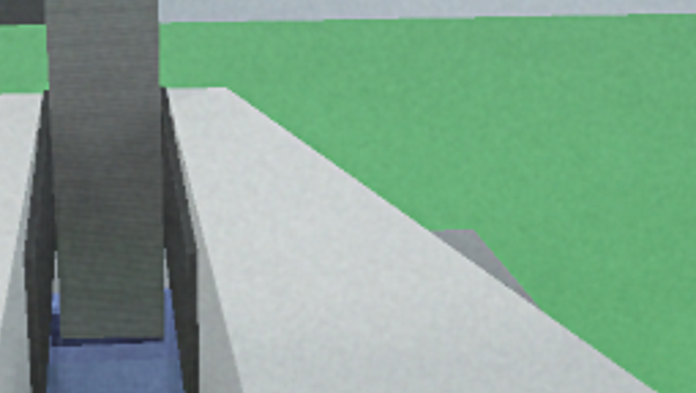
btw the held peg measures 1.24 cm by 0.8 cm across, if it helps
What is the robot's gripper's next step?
Turn the held peg 3° counterclockwise, as seen from its upper end. Move the held peg 1 mm left and 1 mm away from the camera. Then slide it straight in.
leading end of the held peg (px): [112, 320]
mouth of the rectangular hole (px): [103, 324]
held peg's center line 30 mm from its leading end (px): [104, 87]
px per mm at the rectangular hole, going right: 8.1
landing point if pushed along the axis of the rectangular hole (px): [112, 329]
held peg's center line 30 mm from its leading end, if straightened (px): [104, 87]
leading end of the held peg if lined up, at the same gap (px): [103, 316]
